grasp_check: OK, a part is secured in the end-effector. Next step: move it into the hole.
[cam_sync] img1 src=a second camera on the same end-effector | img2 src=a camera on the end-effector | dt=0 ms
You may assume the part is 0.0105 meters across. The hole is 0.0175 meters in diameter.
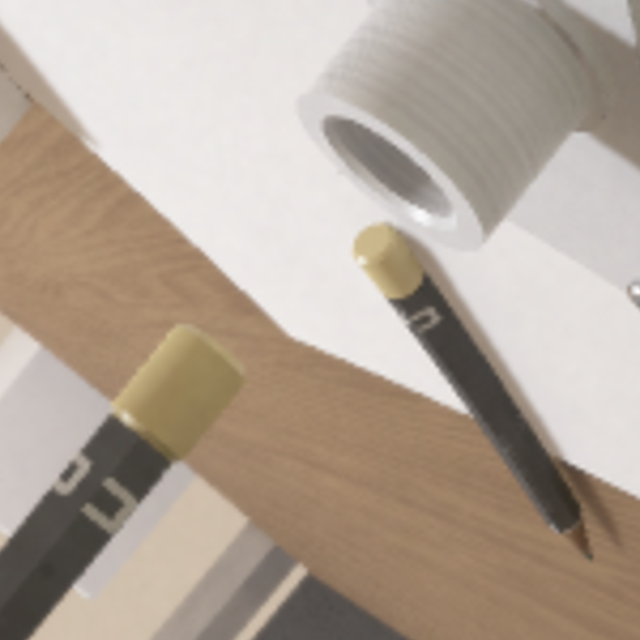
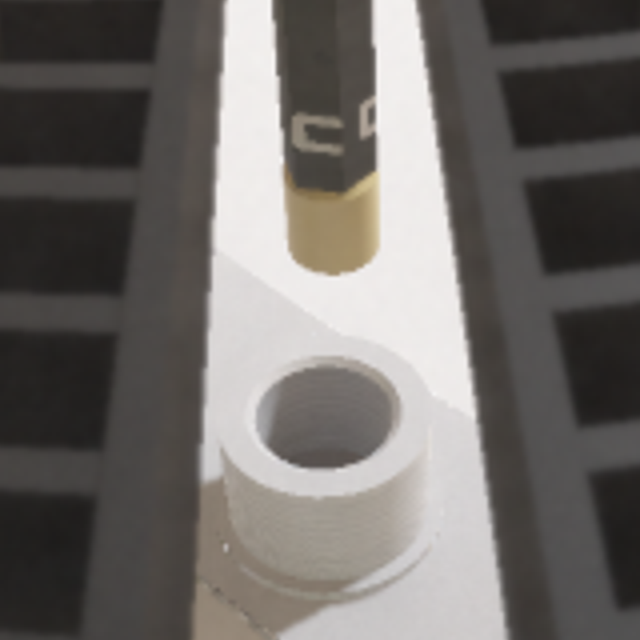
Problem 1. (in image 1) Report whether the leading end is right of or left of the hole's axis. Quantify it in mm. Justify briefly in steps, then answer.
Leading end at (216, 347), hole at (389, 173)
Gap along the axis ≈ 29.5 mm
Pushed straight in, it lands at (368, 162)
Its miss has a component of 23.2 px left
Scale that way ≈ 8.64 px/mm
Offset = 23.2 / 8.64 = 2.7 mm
Answer: 2.7 mm left
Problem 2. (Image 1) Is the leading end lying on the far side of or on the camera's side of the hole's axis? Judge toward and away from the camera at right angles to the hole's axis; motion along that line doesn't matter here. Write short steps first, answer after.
Image 1: leading end at (216, 347), hole at (389, 173)
Image 2: leading end at (334, 248), hole at (323, 412)
Let g be the gap along the axis, d the offset away from image 1's camera, and s the offset to the right in image 1
s ≈ -2.7 mm
In image 1 it looks 28.7 mm out along the axis: 0.95 g + 0.3 d = 28.7
In image 2 it looks 19.4 mm out along the axis: 0.59 g + 0.79 d - 0.16 s = 19.4
Solving: g = 29.6 mm, d = 1.9 mm
Answer: far side
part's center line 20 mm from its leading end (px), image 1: (109, 479)
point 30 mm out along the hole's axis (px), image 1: (233, 364)
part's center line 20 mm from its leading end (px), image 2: (328, 122)
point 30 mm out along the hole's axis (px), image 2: (315, 262)
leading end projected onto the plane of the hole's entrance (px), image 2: (340, 396)
